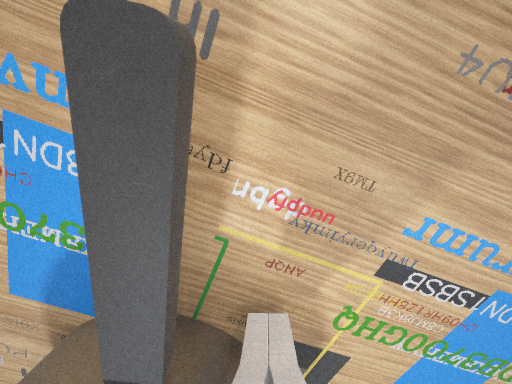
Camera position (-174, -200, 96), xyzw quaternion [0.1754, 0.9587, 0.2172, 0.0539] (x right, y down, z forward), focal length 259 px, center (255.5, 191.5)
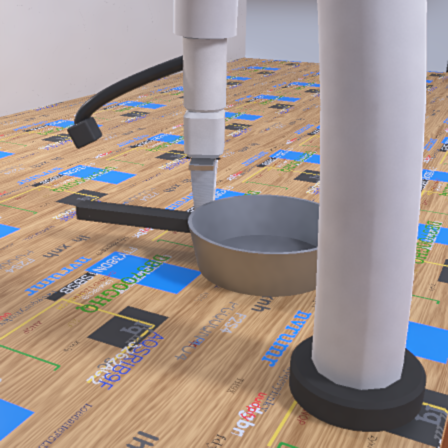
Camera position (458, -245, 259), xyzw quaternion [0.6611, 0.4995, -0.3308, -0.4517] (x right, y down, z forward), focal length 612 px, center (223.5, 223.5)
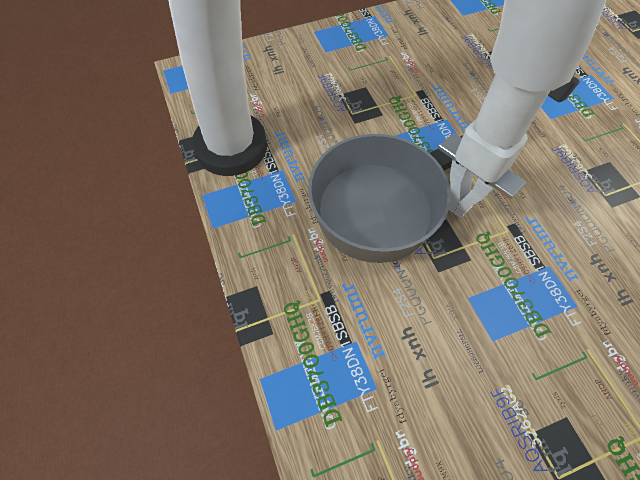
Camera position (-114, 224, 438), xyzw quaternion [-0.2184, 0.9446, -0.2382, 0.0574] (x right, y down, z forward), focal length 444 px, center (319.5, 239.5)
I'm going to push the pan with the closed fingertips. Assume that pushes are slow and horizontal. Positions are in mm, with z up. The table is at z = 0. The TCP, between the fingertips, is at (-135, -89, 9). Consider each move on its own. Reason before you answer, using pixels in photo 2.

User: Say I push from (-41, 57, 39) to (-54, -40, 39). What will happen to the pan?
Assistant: Center of mass: (257, 248)
Path: (371, 220) to (274, 224)
Looking along the push, its line passes 4 mm right of the center of mass.
That leaves almost no lever to turn it.
Answer: It slides along with almost no turn.

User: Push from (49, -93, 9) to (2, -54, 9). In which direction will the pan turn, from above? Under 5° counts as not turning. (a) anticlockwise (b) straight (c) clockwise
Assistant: Center of mass: (257, 248)
Path: (256, 309) to (280, 278)
Looking along the push, its line passes 37 mm right of the center of mass.
Pushing on the right turns it counterclockwise.
Answer: a

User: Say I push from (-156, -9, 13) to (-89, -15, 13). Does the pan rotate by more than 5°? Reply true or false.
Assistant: Center of mass: (257, 248)
Path: (267, 210) to (284, 232)
Looking along the push, its line passes 39 mm left of the center of mass.
Pushing on the left turns it clockwise.
Answer: true

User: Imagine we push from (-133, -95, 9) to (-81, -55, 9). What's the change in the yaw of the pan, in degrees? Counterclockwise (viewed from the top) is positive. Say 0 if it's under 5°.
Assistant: Center of mass: (257, 248)
Path: (199, 227) to (250, 242)
Looking along the push, its line passes 19 mm left of the center of mass.
Pushing on the left turns it clockwise.
Answer: -11
